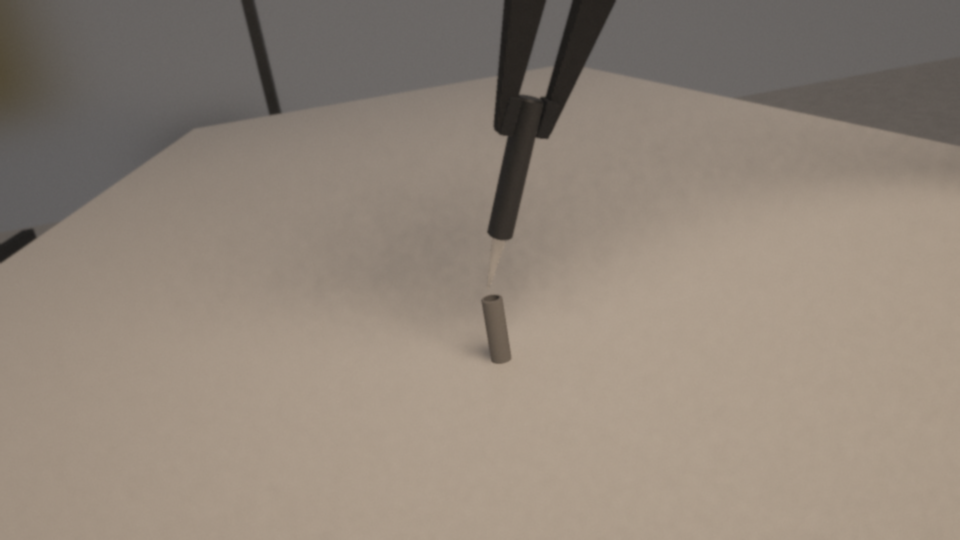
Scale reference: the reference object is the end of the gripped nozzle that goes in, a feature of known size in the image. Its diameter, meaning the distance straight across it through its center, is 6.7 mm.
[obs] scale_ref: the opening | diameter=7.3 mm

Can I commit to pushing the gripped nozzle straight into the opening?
No. Swing the gripped nozzle's tail end 20° left and 4° away from the camera, pivoting on its lower end. Move the gripped nozzle 1.1 mm right and 7.2 mm toward the camera. Then guide it straight in.
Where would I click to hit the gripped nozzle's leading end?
(487, 289)
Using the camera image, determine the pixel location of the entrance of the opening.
(491, 298)
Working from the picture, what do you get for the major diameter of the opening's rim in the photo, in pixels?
16
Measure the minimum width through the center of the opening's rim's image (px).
6
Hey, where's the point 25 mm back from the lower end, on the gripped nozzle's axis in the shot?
(498, 239)
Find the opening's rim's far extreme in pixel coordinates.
(491, 295)
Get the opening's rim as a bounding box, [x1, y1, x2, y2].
[483, 295, 499, 301]
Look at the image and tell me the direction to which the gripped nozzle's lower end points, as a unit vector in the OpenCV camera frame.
[-0.20, 0.90, 0.38]
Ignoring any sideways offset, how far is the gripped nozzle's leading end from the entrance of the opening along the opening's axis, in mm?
1.9 mm
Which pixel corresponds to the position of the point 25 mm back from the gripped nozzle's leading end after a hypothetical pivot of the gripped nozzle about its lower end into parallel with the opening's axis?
(479, 238)
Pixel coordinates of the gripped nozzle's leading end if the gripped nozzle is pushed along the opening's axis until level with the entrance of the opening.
(488, 292)
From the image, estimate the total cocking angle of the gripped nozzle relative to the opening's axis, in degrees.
20
